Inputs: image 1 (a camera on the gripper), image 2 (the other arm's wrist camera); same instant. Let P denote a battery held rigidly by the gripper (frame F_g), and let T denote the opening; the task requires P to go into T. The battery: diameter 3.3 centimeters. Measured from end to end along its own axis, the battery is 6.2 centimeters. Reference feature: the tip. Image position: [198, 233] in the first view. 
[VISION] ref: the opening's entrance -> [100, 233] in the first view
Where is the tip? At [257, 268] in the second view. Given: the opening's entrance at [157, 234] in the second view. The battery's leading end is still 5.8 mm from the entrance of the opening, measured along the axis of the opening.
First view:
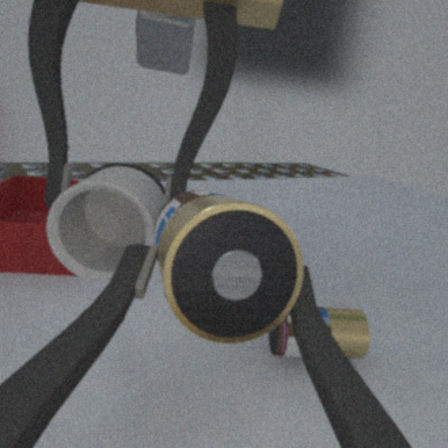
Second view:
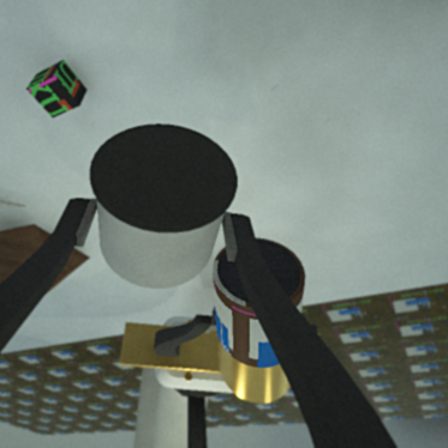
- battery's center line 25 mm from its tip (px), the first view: [209, 246]
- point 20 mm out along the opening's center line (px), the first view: [82, 252]
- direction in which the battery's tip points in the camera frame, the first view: [-0.24, -0.09, 0.97]
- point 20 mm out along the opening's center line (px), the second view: [154, 263]
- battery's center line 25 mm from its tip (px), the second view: [256, 312]
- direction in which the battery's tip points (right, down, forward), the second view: [-0.09, -0.86, -0.50]
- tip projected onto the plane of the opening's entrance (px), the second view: [262, 260]
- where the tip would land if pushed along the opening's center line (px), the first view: [199, 229]
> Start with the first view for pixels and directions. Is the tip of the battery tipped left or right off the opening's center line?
left
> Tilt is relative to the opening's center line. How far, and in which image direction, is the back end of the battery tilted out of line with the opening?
13° to the right
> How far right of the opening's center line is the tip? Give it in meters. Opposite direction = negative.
0.038
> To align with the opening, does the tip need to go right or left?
left
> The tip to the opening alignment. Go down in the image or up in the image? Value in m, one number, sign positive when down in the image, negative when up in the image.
0.002
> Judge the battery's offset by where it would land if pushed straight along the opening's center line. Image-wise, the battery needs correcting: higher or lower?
Lower
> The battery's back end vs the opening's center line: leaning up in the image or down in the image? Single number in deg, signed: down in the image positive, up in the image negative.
-10
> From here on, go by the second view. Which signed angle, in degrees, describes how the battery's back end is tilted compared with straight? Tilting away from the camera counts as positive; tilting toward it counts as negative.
-8°
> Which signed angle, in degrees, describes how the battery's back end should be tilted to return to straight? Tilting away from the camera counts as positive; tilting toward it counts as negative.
+8°
